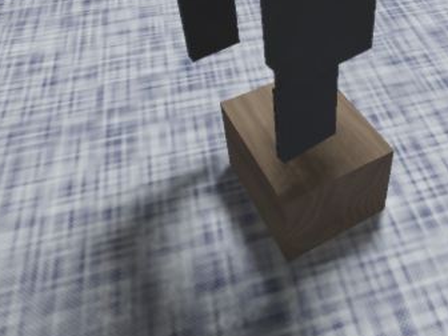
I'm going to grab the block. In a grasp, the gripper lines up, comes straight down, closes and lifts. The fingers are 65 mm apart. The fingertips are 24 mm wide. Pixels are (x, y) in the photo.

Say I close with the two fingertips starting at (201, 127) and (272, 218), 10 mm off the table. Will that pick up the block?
No
